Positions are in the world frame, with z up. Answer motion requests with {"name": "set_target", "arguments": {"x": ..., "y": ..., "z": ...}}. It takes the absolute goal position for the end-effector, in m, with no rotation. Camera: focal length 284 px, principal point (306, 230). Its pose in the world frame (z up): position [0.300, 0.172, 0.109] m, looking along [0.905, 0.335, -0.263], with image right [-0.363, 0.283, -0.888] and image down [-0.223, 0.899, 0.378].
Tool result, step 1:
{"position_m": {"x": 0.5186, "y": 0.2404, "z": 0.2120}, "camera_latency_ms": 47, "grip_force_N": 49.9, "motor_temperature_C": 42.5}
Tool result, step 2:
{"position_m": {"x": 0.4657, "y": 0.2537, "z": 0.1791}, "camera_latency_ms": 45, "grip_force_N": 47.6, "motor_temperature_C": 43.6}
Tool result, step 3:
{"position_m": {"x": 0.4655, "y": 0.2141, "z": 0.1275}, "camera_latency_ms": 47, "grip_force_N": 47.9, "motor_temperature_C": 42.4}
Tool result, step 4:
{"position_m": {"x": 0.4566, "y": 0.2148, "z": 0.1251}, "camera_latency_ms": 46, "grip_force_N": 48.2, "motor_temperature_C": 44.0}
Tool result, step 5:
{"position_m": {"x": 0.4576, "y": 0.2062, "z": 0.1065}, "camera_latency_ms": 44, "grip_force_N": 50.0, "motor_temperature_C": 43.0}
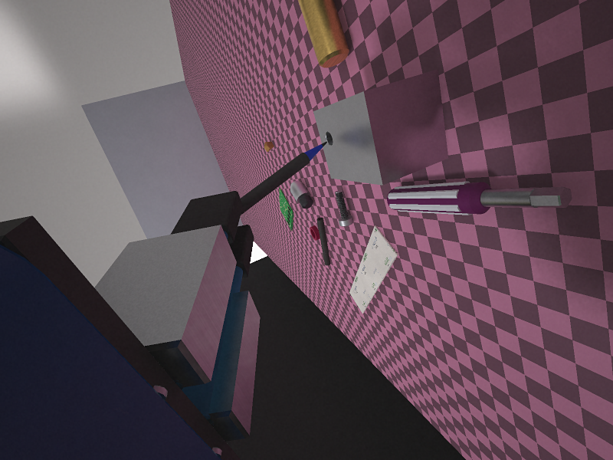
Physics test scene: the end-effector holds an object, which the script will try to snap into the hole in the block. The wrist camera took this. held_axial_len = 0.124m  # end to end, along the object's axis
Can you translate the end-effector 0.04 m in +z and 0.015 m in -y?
{"name": "set_target", "arguments": {"x": 0.4576, "y": 0.1912, "z": 0.1465}}
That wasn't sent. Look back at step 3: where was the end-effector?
{"x": 0.4655, "y": 0.2141, "z": 0.1275}
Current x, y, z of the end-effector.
{"x": 0.4576, "y": 0.2062, "z": 0.1065}
